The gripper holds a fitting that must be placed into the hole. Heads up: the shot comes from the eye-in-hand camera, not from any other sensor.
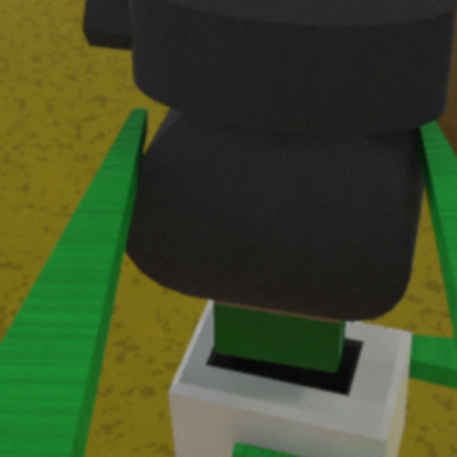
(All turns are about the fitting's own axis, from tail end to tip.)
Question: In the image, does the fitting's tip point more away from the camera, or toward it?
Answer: Away
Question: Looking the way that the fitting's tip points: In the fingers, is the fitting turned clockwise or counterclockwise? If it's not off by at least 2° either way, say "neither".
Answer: Clockwise
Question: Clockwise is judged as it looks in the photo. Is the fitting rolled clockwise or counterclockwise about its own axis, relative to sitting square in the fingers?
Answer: Clockwise
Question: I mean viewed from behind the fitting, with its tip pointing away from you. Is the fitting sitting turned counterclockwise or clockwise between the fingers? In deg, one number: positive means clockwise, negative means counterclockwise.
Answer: 11
